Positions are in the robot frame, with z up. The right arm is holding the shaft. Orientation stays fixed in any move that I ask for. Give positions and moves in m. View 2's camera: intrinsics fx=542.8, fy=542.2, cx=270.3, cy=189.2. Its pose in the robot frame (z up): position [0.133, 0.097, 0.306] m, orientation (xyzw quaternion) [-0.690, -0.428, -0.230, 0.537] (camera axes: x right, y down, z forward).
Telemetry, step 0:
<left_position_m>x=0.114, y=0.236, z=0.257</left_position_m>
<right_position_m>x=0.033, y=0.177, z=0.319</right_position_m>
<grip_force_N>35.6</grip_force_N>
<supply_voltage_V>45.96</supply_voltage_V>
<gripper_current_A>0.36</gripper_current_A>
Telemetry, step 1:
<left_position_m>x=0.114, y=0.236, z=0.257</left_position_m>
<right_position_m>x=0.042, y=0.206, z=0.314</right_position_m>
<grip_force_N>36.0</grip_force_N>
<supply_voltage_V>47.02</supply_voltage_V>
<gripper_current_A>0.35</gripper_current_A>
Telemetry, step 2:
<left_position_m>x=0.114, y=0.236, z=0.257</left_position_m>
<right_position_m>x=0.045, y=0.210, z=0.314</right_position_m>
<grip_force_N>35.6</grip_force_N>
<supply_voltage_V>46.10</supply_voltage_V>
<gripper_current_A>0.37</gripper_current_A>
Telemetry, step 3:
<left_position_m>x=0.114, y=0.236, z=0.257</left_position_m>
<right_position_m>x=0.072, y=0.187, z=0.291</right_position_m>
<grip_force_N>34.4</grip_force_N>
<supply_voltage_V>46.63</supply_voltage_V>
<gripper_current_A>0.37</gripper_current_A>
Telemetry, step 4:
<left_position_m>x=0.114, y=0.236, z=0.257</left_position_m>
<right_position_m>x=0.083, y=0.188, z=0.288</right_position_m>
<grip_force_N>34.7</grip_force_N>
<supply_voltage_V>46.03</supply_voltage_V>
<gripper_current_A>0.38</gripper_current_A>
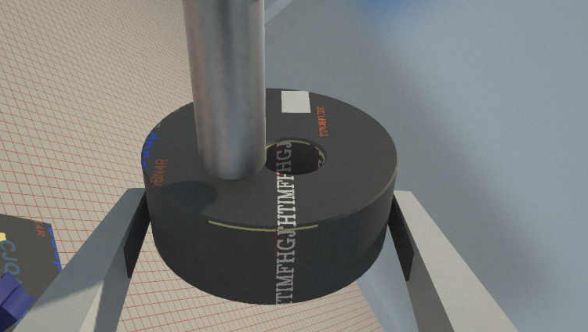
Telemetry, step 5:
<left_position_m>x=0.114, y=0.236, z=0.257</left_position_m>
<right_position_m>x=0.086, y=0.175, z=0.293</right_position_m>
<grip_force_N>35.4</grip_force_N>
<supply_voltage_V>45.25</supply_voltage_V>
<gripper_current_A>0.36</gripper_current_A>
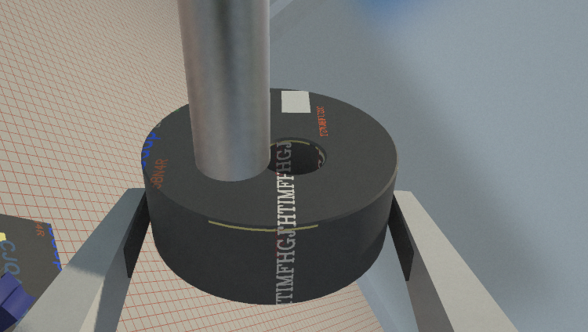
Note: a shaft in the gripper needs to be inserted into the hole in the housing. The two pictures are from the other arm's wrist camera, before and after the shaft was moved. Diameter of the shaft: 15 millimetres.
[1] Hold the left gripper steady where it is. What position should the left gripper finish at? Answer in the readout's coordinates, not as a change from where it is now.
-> x=0.114, y=0.236, z=0.257
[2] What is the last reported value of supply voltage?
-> 45.25 V
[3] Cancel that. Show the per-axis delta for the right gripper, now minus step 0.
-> x=0.053, y=-0.002, z=-0.026
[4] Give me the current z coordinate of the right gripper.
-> 0.293
